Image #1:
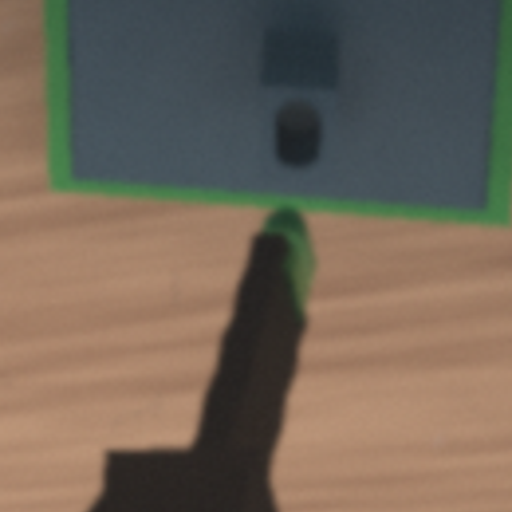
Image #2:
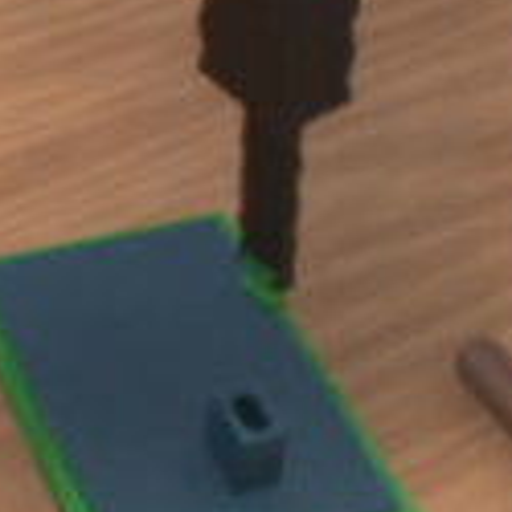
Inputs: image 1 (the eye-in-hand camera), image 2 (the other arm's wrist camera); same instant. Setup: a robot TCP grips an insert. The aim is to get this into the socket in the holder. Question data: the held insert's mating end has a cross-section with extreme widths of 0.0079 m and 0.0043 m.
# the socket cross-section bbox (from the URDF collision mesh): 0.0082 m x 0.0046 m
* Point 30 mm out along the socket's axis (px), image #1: (288, 309)
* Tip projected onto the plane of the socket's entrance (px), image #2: (246, 402)
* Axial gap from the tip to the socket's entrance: 21.1 mm
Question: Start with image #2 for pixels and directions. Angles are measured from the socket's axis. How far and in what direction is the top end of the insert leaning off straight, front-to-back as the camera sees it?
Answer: 4° toward the camera
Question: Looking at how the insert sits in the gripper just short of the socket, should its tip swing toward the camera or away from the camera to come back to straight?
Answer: Its tip should swing 4° toward the camera.
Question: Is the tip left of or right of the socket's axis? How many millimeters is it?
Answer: Left, 1.0 mm
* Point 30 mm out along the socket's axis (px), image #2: (278, 269)
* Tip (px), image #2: (264, 304)
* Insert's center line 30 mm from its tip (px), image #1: (236, 441)
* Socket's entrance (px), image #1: (297, 135)
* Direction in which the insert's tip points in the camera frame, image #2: [0.00, 0.71, 0.71]
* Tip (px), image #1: (292, 235)
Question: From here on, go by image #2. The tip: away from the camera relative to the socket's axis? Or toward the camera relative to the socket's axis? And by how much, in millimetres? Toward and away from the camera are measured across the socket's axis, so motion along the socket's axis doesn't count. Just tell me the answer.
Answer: Away, 1.7 mm
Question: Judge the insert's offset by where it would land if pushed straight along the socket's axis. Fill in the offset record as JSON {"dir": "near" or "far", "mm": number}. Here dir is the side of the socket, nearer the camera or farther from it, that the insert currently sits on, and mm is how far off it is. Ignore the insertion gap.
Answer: {"dir": "far", "mm": 1.7}
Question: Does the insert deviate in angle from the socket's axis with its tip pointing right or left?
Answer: Right
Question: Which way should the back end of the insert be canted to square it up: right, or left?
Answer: It should be canted right.
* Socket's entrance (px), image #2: (251, 411)
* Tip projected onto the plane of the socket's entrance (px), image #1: (298, 119)
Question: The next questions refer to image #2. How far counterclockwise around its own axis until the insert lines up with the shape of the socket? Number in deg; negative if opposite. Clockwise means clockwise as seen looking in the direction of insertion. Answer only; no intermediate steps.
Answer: -14
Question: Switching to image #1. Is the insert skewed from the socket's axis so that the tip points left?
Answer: No
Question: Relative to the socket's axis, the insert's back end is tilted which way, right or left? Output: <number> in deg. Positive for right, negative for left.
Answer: -7
